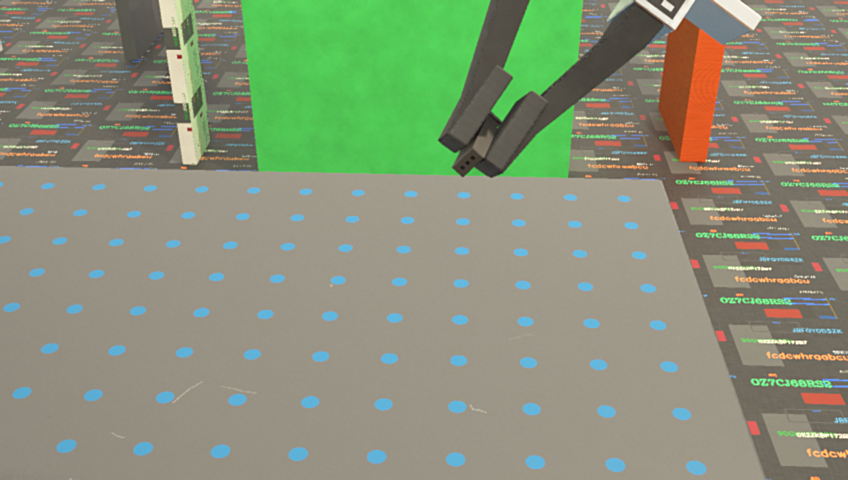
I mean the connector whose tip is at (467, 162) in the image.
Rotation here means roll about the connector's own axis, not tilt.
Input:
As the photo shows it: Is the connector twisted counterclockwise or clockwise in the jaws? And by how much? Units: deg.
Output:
8° clockwise
